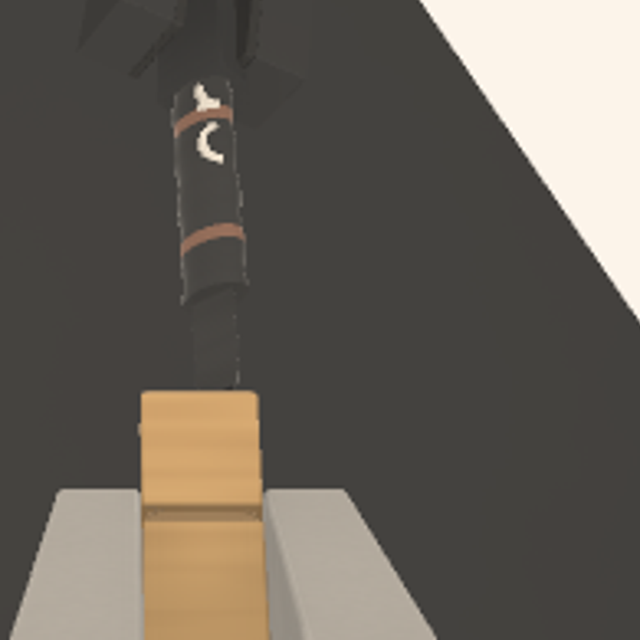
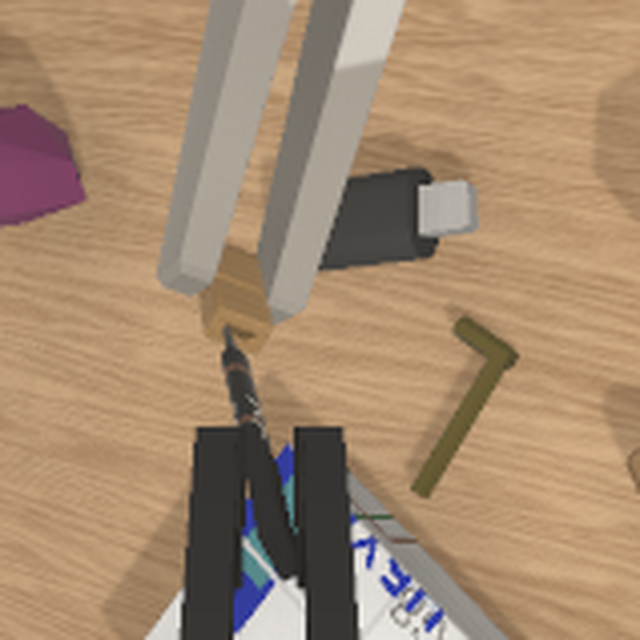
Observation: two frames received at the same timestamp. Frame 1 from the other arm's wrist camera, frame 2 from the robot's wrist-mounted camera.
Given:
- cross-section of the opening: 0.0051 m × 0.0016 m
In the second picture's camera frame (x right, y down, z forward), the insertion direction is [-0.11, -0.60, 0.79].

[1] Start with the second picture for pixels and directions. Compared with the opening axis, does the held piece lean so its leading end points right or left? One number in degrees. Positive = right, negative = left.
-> -2
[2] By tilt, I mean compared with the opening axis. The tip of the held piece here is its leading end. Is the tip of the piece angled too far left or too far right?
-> Too far left
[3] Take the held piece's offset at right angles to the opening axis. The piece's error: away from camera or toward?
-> Toward the camera.
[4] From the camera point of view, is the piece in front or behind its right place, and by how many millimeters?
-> In front, 1.2 mm
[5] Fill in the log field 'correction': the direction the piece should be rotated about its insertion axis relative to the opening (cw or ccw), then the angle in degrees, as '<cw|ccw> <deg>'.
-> ccw 41
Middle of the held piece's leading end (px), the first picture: [221, 392]
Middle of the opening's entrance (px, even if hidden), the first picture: [197, 407]
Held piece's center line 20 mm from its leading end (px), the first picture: [207, 185]
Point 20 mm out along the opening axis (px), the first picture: [191, 201]
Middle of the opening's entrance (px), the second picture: [239, 333]
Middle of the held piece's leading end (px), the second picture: [228, 333]
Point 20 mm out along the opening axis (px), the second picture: [252, 410]
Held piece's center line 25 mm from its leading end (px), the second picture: [251, 429]
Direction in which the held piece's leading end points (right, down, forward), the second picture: [-0.15, -0.59, 0.79]
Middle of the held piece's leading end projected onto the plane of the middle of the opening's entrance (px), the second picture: [227, 328]
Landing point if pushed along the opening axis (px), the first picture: [222, 407]
